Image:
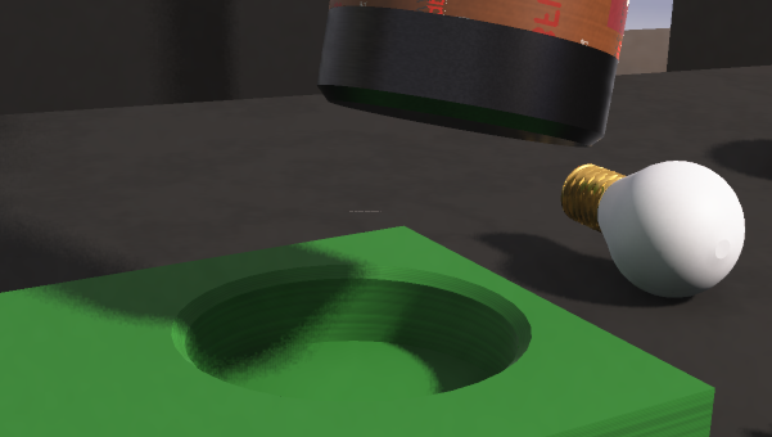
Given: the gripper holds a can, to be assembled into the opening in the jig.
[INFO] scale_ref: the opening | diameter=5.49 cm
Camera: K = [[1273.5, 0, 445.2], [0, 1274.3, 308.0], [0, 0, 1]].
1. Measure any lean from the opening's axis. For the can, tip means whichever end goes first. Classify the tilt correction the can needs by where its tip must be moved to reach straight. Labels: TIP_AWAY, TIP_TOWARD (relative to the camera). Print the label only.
TIP_AWAY
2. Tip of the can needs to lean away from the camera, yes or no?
Yes
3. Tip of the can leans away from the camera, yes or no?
No
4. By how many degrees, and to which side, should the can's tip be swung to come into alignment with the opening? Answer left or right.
8.4 degrees, right
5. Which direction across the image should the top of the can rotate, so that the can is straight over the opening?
Left
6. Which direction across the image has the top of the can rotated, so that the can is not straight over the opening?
Right
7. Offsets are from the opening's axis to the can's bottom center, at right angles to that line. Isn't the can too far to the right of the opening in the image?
Yes
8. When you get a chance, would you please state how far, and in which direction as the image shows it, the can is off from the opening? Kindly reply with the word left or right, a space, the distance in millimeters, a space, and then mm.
right 16.1 mm
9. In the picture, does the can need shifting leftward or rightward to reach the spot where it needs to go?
It needs shifting leftward.
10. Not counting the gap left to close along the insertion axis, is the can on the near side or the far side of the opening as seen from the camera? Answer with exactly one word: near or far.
near
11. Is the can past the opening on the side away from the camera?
No
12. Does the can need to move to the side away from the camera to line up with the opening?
Yes
